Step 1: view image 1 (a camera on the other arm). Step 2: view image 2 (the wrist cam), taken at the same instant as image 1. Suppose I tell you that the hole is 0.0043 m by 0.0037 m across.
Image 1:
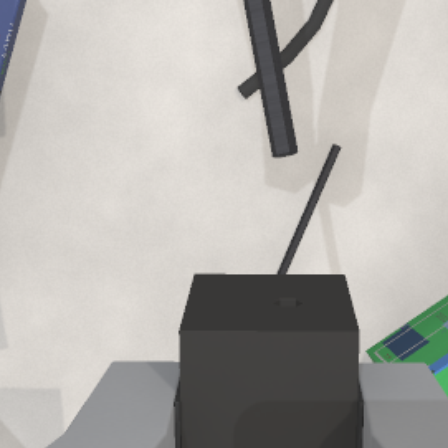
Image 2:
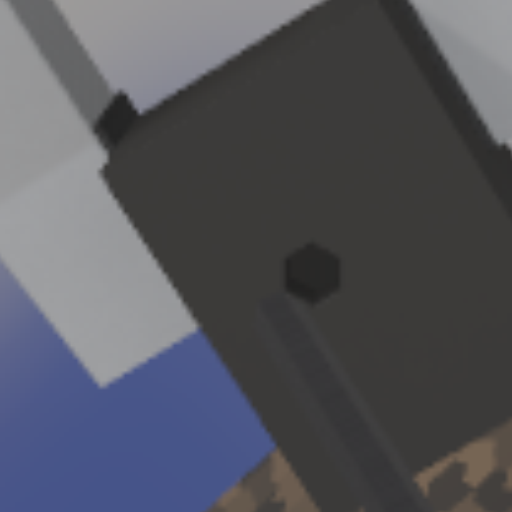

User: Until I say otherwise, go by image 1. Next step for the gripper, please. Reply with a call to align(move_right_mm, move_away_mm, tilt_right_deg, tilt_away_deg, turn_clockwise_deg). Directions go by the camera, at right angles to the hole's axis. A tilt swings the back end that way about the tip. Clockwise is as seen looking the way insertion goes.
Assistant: align(0.5, 2.1, 11, -14, -10)
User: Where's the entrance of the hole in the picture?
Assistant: (288, 302)
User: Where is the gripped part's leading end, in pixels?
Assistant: (285, 155)
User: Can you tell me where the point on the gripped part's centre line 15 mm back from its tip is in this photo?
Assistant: (263, 36)
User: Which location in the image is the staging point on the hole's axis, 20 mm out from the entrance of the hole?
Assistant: (289, 152)
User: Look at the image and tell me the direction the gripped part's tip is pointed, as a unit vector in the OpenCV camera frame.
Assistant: [0.19, 0.98, 0.11]
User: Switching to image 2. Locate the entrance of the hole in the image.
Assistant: (312, 275)
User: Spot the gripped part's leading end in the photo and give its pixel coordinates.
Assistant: (277, 315)
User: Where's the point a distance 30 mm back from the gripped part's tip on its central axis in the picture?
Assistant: (389, 496)
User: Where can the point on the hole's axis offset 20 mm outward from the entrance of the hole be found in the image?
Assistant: (288, 348)
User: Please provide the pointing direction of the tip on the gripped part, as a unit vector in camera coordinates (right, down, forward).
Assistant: [-0.29, -0.44, 0.85]
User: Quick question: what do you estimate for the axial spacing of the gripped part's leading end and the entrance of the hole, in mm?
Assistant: 20 mm
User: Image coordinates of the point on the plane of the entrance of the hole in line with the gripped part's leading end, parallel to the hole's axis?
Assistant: (302, 244)
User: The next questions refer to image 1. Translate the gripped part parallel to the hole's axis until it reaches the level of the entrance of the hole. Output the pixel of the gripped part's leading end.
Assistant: (284, 306)
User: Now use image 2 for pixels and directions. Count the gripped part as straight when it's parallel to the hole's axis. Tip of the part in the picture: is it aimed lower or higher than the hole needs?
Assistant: higher
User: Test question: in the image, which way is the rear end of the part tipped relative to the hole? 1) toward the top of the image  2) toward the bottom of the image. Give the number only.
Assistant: 2
